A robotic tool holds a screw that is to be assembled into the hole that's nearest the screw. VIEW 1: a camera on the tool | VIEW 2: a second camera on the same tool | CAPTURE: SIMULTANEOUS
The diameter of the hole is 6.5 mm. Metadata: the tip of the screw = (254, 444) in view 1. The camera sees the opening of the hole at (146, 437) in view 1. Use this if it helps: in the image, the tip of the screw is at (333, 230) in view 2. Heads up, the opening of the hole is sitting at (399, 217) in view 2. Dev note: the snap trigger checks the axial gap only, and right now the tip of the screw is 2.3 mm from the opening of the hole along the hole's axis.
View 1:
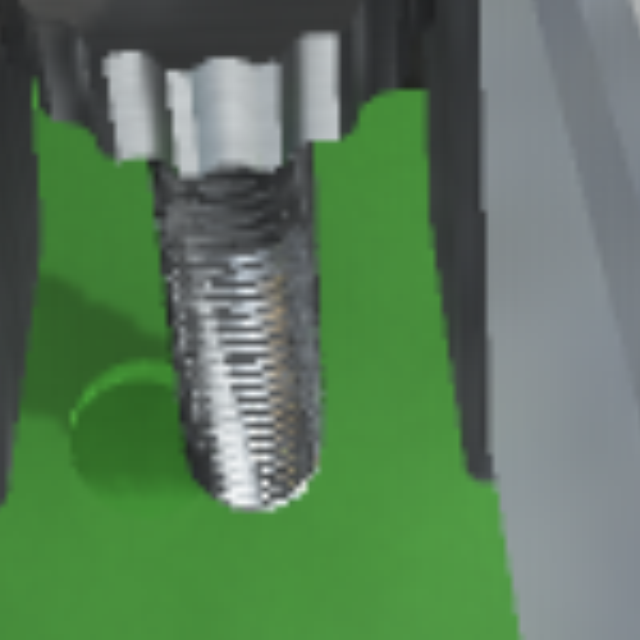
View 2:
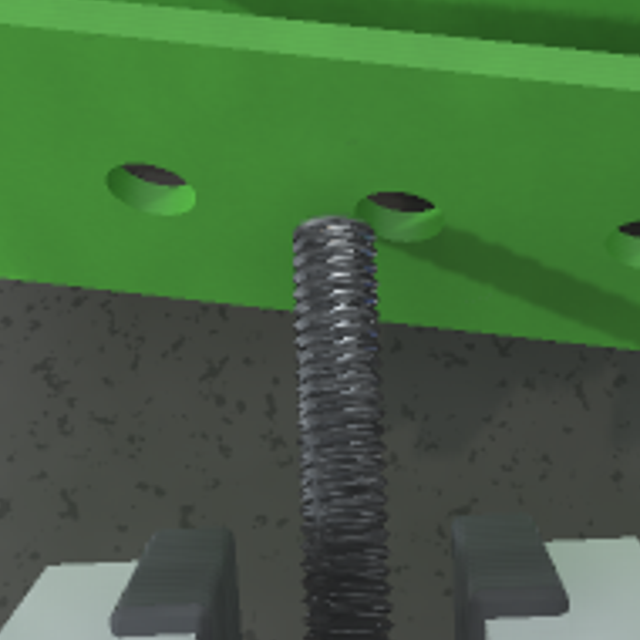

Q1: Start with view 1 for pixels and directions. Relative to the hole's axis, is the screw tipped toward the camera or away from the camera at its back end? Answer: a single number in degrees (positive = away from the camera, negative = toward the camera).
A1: 2
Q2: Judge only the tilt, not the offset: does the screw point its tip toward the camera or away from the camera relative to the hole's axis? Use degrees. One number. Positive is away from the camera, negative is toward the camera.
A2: -2
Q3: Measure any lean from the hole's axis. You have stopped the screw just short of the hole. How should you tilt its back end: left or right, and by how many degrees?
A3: Right, 12°
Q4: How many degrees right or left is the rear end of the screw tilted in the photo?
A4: 12° left.
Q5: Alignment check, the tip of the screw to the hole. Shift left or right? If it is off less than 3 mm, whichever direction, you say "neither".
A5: Left
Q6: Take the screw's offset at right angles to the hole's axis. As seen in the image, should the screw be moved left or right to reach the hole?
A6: Left
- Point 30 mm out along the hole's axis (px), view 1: (240, 146)
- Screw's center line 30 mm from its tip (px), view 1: (223, 58)
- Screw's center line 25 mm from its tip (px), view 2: (347, 587)
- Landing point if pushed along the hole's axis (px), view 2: (338, 203)
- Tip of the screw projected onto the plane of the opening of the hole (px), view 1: (246, 461)
